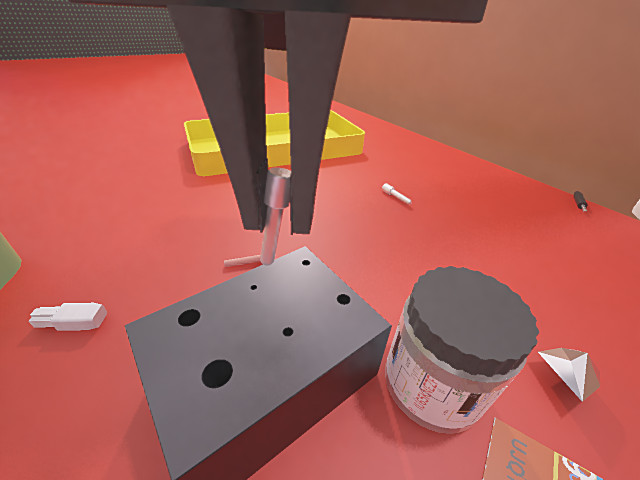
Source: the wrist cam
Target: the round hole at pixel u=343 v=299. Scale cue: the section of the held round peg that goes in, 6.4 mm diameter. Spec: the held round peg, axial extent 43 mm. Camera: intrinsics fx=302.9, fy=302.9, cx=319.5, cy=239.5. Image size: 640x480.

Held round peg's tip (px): [266, 263]
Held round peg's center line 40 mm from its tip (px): [280, 179]
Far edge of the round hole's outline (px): [343, 293]
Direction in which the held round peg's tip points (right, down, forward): [-0.22, 0.83, 0.51]
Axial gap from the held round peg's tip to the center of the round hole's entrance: 37 mm
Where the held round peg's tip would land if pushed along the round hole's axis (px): [271, 316]
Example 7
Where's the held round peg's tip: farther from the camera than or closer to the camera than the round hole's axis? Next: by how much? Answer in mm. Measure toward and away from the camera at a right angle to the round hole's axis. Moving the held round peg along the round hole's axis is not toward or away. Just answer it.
Closer, 13 mm
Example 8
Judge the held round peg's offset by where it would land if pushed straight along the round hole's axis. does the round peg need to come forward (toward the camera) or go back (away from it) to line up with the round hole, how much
back, 13 mm
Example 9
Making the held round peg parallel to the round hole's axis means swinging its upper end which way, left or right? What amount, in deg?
Left, 11°
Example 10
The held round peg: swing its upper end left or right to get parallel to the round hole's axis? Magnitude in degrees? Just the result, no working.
Left, 11°
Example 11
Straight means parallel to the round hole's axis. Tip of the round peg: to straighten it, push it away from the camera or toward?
Away
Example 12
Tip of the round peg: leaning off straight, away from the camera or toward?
Toward
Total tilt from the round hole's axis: 12°
